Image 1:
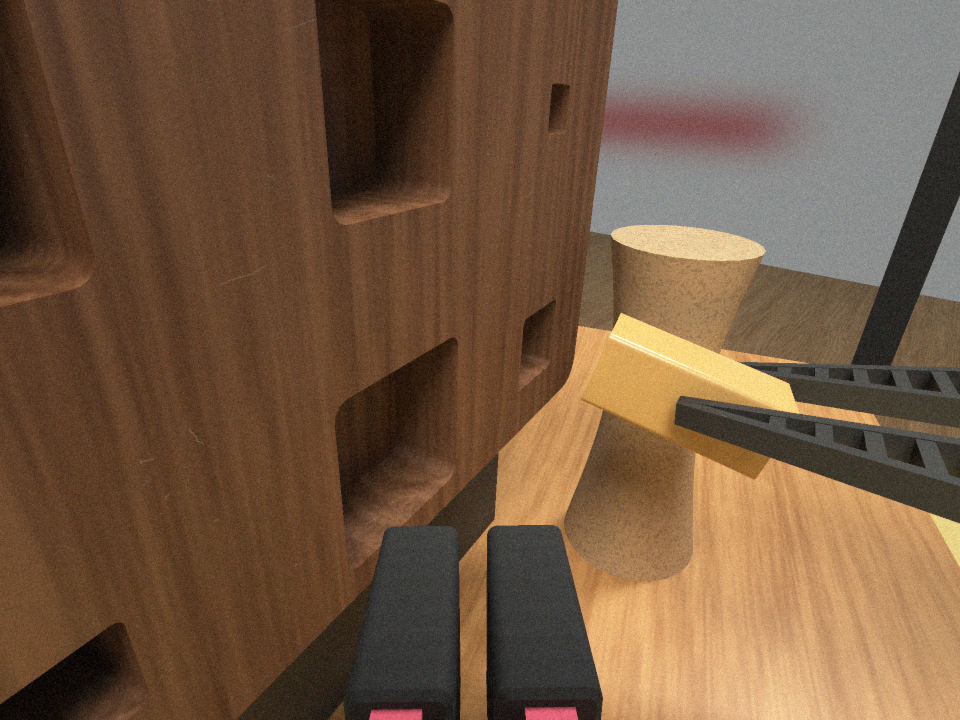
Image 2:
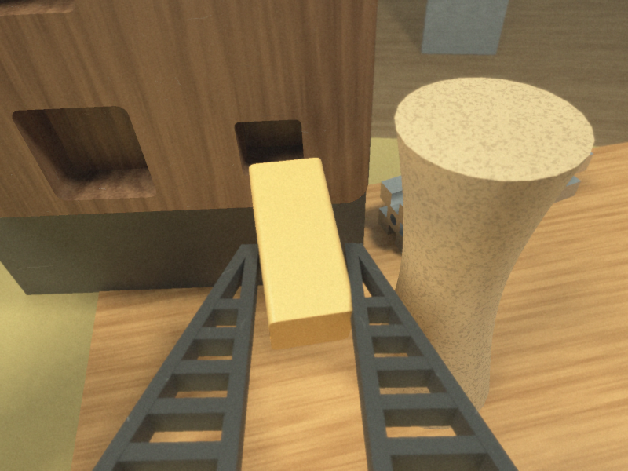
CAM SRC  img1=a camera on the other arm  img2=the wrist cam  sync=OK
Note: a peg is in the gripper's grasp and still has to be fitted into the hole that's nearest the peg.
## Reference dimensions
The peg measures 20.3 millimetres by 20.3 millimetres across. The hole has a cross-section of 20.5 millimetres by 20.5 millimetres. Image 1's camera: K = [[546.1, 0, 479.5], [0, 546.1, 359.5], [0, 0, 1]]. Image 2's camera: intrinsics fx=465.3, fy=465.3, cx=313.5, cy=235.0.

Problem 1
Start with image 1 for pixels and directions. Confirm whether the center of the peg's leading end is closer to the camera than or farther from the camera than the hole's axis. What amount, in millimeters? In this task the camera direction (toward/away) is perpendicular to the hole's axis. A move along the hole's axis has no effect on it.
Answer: 5.0 mm farther
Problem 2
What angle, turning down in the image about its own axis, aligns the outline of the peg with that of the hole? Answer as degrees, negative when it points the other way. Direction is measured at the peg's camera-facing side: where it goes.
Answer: +4
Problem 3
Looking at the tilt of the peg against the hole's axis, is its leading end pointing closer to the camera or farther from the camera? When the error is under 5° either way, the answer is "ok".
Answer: closer
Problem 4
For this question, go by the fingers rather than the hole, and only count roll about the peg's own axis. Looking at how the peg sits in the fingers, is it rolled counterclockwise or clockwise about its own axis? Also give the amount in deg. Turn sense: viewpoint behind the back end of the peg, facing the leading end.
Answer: 2° clockwise
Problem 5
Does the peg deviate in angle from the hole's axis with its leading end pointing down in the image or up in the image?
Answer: up
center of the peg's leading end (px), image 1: (601, 355)
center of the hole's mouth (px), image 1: (538, 344)
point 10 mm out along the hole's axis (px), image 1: (572, 353)
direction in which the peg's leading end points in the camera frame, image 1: [-0.89, -0.41, 0.20]
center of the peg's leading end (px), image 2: (285, 183)
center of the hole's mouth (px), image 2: (270, 149)
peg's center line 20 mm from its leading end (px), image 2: (295, 241)
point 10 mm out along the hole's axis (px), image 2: (269, 168)
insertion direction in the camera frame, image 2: [-0.01, -0.71, 0.71]
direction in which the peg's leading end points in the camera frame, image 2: [-0.17, -0.85, 0.50]
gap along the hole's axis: 16.3 mm
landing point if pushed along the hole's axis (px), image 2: (287, 151)
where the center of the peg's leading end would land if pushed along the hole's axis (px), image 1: (545, 341)
